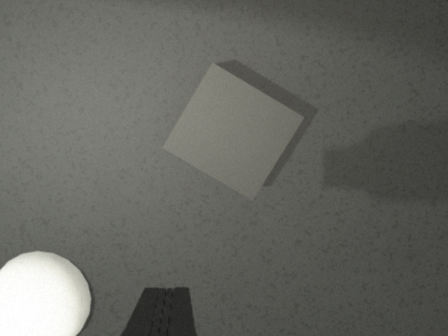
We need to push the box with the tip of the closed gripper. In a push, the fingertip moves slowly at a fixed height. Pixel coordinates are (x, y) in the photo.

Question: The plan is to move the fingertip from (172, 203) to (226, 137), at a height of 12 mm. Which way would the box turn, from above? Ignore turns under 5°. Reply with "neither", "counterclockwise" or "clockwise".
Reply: neither
